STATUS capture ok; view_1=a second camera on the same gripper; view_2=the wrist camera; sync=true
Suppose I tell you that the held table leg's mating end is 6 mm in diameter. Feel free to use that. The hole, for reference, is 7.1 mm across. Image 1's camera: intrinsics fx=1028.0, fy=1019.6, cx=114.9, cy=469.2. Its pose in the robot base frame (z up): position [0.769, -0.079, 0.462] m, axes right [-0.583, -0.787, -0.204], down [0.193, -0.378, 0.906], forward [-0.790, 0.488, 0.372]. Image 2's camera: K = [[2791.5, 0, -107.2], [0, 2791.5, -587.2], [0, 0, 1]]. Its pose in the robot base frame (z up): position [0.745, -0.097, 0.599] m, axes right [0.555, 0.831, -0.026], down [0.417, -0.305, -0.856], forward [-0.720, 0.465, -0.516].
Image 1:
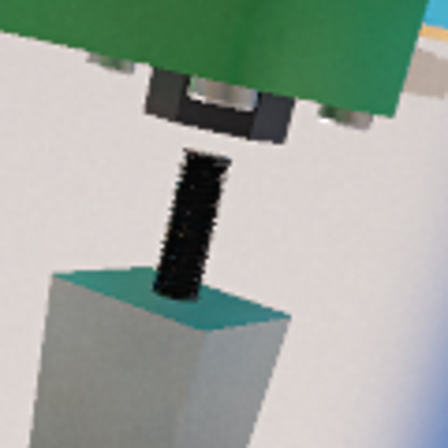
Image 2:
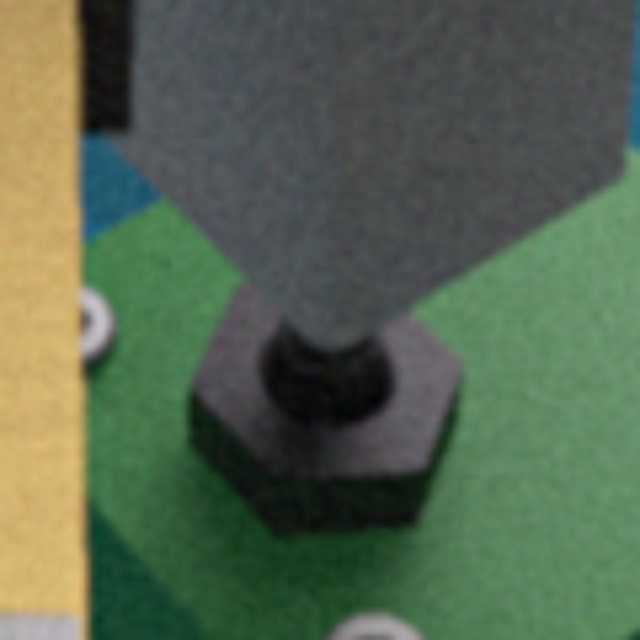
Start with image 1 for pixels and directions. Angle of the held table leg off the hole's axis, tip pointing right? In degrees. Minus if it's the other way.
0
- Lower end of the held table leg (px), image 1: (207, 153)
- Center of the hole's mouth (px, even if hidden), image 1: (213, 128)
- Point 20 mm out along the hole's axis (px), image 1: (172, 302)
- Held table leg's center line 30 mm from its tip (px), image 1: (149, 401)
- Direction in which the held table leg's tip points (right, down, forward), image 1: [0.20, -0.91, -0.37]
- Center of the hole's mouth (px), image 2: (327, 372)
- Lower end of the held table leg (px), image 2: (329, 341)
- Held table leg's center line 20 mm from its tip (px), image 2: (349, 85)
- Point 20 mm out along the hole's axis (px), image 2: (347, 121)
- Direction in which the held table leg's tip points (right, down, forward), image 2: [0.03, 0.86, 0.52]
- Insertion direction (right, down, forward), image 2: [0.03, 0.86, 0.52]
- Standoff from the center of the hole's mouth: 2.6 mm
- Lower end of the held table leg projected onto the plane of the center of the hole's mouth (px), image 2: (327, 372)
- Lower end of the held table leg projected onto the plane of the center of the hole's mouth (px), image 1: (213, 128)
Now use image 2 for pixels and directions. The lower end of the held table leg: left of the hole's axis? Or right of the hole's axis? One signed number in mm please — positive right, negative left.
0.0
